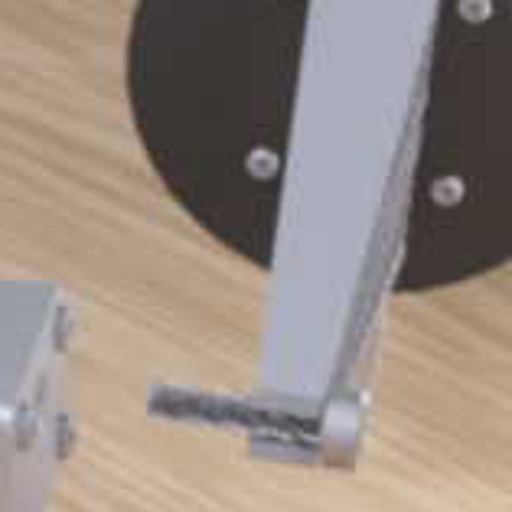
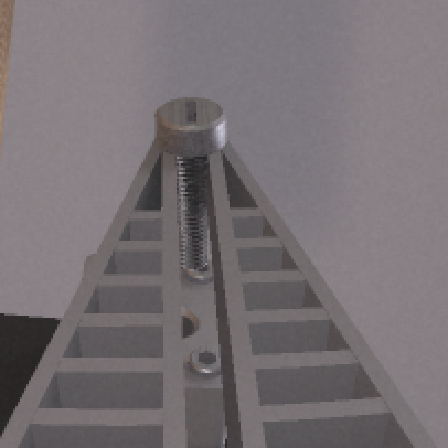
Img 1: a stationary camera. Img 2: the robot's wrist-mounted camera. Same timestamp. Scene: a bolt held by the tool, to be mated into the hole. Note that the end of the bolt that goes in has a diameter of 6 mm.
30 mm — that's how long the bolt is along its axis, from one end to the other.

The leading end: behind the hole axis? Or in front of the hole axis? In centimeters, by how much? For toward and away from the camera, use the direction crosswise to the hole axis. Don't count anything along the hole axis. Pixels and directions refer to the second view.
In front, 0.05 cm
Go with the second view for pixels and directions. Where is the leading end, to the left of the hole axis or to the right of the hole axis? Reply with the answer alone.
Right
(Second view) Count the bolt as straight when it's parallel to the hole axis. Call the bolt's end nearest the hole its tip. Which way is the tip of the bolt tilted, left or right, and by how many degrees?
Right, 5.2 degrees
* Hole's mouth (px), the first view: (41, 402)
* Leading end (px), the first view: (149, 399)
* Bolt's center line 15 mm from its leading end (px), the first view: (255, 416)
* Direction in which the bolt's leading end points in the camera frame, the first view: [-0.98, -0.16, 0.15]
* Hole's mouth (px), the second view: (174, 322)
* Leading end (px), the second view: (191, 261)
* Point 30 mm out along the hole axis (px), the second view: (189, 189)
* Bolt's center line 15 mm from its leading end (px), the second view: (191, 190)
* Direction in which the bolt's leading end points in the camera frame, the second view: [0.02, 0.90, 0.44]
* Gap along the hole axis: 1.53 cm
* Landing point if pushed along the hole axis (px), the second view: (183, 324)
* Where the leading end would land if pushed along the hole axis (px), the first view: (42, 390)
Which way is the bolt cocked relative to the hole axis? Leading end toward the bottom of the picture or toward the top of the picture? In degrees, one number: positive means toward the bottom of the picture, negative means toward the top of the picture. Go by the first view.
-4.3
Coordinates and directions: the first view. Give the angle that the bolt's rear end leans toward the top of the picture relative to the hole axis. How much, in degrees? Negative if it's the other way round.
-4.3
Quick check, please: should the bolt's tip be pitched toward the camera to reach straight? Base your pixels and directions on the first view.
No
